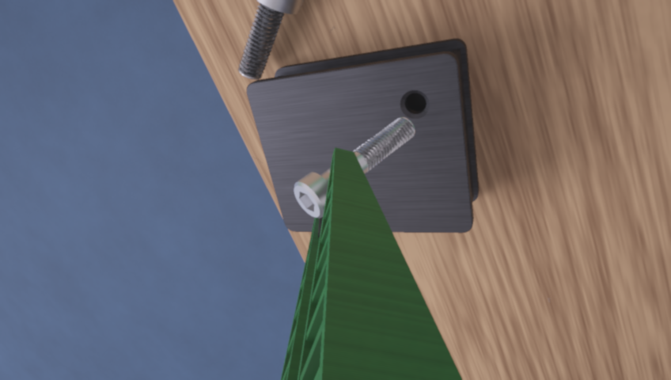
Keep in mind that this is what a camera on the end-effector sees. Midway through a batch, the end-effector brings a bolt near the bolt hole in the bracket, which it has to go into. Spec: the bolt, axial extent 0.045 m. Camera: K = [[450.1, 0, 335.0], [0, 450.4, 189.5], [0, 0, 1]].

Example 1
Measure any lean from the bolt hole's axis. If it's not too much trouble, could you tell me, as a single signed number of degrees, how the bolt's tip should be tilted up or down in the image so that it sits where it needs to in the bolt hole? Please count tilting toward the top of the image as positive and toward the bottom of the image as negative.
-15°
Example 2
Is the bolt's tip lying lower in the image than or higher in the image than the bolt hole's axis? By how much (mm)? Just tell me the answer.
higher, 0.3 mm
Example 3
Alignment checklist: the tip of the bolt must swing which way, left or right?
left
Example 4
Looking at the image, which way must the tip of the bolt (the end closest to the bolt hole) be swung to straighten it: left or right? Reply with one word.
left
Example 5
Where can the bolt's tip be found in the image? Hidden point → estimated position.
[406, 127]
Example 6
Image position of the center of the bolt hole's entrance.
[414, 104]
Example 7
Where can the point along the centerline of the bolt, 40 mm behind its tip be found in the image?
[318, 192]
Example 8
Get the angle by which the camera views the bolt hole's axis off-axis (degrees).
20°
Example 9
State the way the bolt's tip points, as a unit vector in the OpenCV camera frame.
[0.71, -0.54, 0.46]
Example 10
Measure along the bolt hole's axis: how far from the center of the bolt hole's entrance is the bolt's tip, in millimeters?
25.3 mm
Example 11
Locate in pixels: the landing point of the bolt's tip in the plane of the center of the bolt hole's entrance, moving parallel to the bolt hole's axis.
[420, 104]
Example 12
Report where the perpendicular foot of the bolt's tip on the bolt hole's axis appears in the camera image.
[399, 127]
